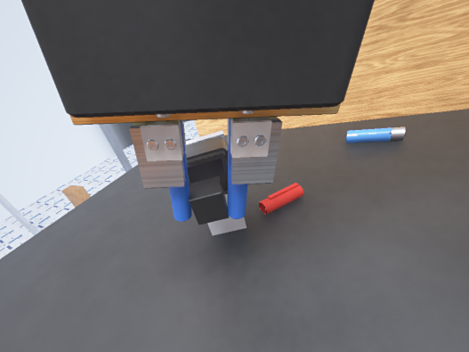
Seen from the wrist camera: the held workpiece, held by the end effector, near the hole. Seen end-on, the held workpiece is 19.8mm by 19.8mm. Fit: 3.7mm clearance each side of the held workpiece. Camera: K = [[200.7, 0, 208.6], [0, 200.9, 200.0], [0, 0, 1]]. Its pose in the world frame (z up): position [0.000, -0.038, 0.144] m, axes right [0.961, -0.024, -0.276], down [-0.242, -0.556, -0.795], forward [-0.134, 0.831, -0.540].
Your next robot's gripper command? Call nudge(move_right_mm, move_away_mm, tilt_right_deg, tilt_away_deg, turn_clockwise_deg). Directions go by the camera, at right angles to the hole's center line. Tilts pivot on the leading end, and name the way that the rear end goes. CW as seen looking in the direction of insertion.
nudge(0.0, -0.1, 0, 0, 0)
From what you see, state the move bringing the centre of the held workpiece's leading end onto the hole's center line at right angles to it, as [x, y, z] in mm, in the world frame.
[0.0, 0.0, 0.1]
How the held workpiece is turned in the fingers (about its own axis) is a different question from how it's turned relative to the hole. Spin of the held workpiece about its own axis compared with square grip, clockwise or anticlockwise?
anticlockwise
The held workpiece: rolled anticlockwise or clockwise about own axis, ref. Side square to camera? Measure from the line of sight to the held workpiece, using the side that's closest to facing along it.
anticlockwise
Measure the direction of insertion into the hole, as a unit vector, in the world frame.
[0.00, 1.00, 0.00]
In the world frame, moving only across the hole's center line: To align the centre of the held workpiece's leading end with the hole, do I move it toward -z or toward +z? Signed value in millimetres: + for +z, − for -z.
+0.1
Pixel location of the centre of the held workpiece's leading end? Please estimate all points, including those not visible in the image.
[208, 191]
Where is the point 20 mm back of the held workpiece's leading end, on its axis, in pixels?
[209, 208]
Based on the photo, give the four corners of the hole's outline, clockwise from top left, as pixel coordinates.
[185, 168], [221, 158], [229, 189], [196, 198]
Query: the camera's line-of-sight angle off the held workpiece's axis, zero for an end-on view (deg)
31°
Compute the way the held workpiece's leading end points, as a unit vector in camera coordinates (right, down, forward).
[-0.02, -0.56, 0.83]
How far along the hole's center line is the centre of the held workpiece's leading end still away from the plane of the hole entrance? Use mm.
17.6 mm
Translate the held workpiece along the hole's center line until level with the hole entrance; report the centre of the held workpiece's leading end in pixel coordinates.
[208, 179]
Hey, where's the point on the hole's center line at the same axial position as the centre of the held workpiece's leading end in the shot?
[208, 191]
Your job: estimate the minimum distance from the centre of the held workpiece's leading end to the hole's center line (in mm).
0.1 mm
